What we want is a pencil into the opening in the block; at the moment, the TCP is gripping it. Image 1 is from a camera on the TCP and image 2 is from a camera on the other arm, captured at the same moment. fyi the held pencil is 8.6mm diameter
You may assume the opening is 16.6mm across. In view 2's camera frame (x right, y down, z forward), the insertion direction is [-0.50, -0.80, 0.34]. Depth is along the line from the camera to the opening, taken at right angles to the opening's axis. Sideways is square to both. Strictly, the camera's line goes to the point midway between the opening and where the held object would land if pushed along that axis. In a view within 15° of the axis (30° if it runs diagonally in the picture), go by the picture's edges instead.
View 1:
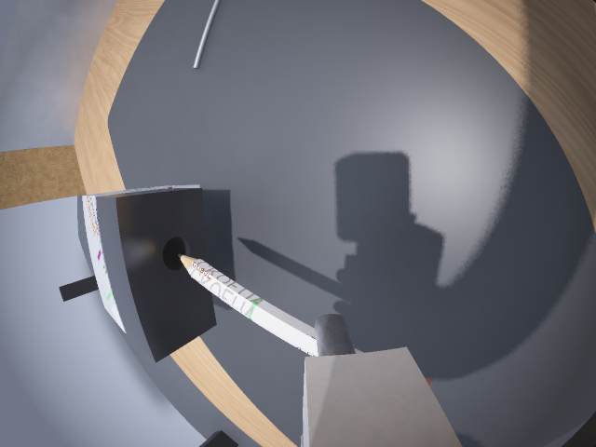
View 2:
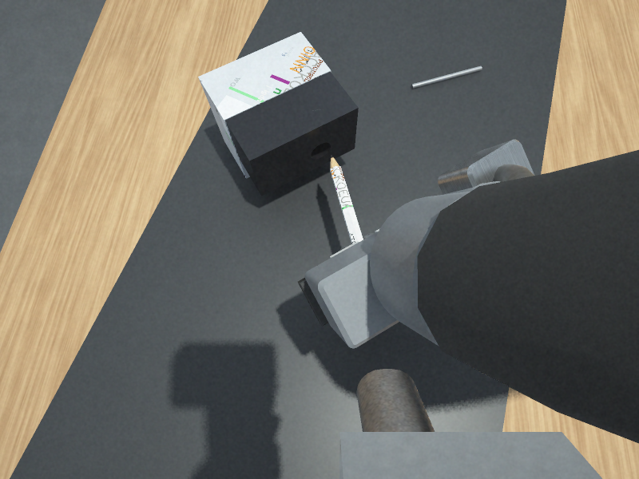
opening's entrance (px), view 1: [176, 253]
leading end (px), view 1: [178, 254]
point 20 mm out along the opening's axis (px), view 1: [202, 262]
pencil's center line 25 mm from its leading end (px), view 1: [217, 283]
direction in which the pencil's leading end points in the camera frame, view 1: [-0.85, -0.36, 0.38]
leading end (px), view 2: [331, 155]
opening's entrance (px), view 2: [320, 151]
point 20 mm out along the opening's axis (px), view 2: [334, 171]
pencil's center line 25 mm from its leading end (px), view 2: [340, 185]
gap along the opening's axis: 10 mm
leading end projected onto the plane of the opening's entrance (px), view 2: [324, 145]
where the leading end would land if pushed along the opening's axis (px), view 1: [167, 250]
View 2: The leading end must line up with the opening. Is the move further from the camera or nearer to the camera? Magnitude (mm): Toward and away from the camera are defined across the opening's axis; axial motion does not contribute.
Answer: 4 mm further
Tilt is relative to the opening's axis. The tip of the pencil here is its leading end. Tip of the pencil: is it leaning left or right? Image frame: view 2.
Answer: Right.
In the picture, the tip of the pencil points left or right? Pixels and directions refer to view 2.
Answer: right
